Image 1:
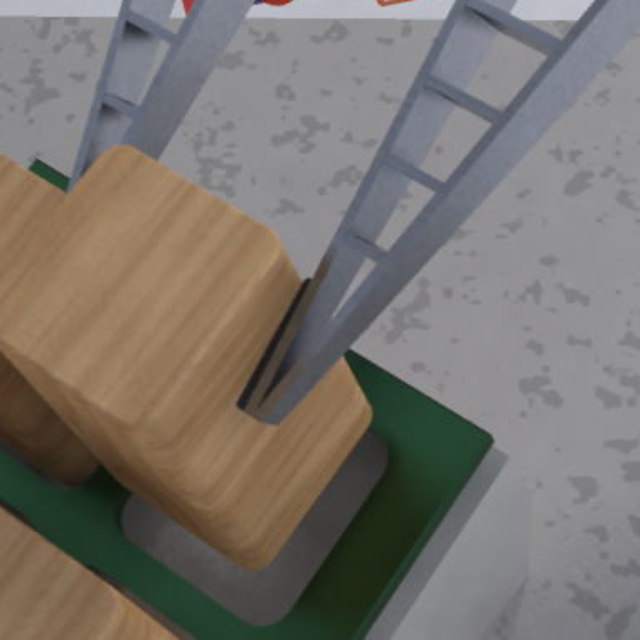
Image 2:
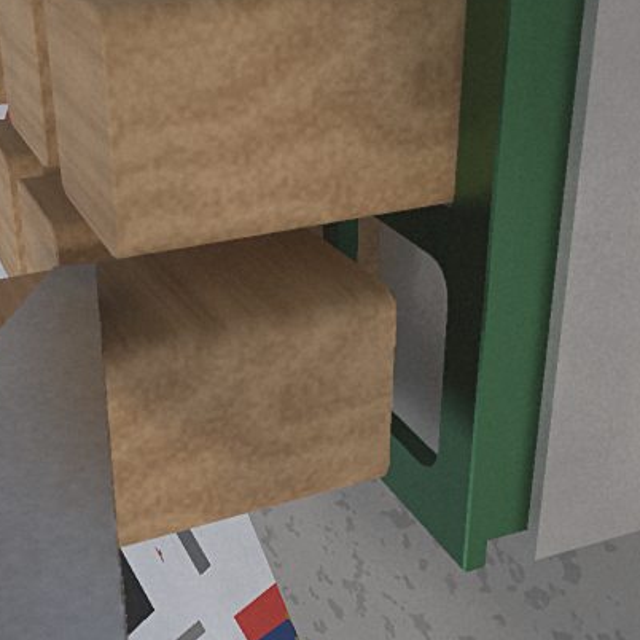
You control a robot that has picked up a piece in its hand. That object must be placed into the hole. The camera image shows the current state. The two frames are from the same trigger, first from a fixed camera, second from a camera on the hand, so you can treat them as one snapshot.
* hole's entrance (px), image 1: (250,483)
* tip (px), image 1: (242,441)
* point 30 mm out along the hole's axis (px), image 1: (198,426)
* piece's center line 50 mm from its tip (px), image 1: (155,318)
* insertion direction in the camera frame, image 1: [0.19, 0.50, 0.84]
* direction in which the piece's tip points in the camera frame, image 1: [0.18, 0.54, 0.83]
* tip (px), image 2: (341,346)
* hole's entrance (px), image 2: (385,330)
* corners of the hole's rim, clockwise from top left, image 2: (339,192), (449,268), (436,479), (336,378)
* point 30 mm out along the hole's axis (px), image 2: (224,363)
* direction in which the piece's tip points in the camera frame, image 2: [0.92, -0.20, 0.34]
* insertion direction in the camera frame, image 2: [0.94, -0.18, 0.30]
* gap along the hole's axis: 1.05 cm
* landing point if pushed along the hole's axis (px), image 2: (397,335)
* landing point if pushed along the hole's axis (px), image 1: (259,461)
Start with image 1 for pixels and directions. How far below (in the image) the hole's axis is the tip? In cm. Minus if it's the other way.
-0.39
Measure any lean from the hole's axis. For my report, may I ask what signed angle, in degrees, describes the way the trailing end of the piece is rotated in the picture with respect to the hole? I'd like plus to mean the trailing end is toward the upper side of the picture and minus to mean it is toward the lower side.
+2.3°
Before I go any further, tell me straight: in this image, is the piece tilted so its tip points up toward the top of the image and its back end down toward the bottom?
No
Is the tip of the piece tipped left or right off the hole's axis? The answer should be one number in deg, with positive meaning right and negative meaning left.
-1.1
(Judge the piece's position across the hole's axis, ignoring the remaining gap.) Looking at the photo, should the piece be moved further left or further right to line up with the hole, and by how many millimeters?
Further left, 1.5 mm
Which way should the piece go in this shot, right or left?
It should go left.
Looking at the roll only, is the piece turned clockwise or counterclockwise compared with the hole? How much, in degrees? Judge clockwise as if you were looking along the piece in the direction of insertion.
clockwise, 0.3°
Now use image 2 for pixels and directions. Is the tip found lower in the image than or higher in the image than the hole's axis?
lower
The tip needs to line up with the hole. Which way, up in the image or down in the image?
up
